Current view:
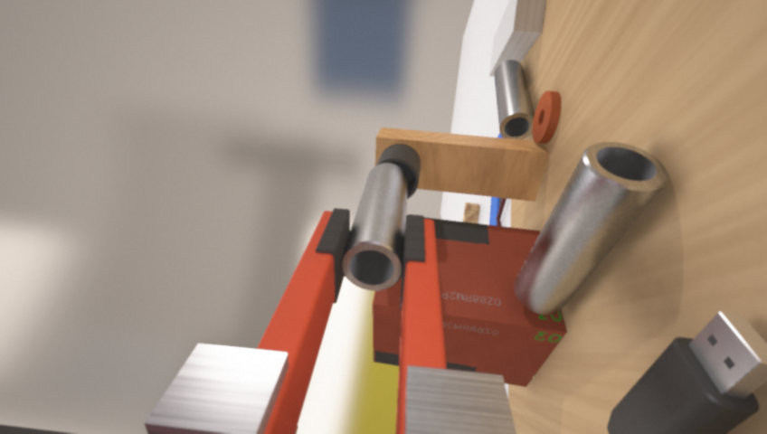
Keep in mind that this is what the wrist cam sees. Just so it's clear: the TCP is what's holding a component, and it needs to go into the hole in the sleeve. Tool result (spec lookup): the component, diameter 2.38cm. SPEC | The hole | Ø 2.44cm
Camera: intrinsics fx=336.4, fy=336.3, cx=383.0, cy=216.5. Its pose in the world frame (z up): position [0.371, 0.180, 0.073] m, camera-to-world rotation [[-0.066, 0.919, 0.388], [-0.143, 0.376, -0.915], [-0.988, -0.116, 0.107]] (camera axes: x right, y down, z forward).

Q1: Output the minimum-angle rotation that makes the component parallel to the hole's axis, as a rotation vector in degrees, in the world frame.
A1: [4, 0, 0]
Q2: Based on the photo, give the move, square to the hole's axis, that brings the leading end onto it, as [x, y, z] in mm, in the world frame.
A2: [0.1, 0.0, -4.0]
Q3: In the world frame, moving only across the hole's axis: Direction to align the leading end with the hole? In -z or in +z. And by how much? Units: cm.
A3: -z, 0.4 cm
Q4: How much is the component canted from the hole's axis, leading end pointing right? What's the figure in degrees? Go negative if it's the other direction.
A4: -3.7
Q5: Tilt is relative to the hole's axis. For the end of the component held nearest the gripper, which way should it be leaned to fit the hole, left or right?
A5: left
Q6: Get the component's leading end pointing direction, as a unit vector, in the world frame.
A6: [-0.13, -0.99, 0.07]
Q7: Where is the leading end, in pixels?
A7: [387, 182]
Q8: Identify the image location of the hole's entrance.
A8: [394, 180]
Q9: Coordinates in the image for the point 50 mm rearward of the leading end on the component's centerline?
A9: [378, 228]
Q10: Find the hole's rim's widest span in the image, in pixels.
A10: 42 px
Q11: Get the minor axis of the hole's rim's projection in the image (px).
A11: 38 px
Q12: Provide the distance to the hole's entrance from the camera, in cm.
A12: 19.8 cm
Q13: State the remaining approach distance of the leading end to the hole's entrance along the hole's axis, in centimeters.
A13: 0.4 cm
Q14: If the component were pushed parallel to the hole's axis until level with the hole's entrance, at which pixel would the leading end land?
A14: [388, 179]
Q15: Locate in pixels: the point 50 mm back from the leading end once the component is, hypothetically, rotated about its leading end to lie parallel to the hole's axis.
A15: [371, 227]
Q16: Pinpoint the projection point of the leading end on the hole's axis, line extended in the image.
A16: [394, 183]
